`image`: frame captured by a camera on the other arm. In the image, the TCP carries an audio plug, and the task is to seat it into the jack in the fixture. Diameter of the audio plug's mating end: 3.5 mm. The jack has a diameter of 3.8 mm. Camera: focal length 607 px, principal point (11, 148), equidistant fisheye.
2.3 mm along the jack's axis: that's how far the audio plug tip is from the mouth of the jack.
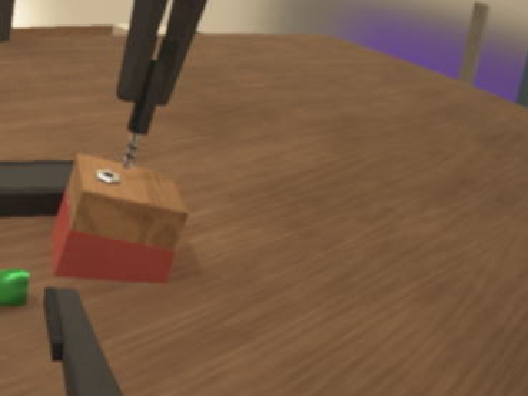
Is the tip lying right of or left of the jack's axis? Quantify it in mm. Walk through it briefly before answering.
Tip at (126, 167), jack at (108, 174)
Gap along the axis ≈ 2.3 mm
Pushed straight in, it lands at (124, 173)
Its miss has a component of 14.6 px right
Scale that way ≈ 2.73 px/mm
Offset = 14.6 / 2.73 = 5.3 mm
So: Right, 5.3 mm
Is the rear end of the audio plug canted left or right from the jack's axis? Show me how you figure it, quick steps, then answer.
Tip at (126, 167)
30 mm back along its center line: (149, 89)
If it were straight, that would be at (150, 92)
The difference has a component of 2.5 px left
At about 2.81 px/mm, that's 2.5 / 2.81 = 0.9 mm
Its rear end leans asin(0.9 / 30) = 2° that way, so its tip points right
So: Left
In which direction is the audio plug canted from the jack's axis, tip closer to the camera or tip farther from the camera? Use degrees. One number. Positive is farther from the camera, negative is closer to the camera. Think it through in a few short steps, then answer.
If it were straight, the audio plug would be seen about 69° from end-on
It's seen about 76° from end-on
Its rear end leans 76 - 69 = 7° farther from the camera, so its tip points closer to the camera
So: -7
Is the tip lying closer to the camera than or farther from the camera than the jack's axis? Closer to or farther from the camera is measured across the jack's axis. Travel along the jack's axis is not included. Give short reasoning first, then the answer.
Tip at (126, 167), jack at (108, 174)
Gap along the axis ≈ 2.3 mm
Pushed straight in, it lands at (124, 173)
Its miss has a component of 6.1 px farther from the camera
Scale that way ≈ 1.03 px/mm
Offset = 6.1 / 1.03 = 5.9 mm
So: Farther
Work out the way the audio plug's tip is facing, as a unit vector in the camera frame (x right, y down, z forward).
[-0.23, 0.94, 0.25]
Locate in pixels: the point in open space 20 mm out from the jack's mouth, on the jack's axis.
(124, 124)
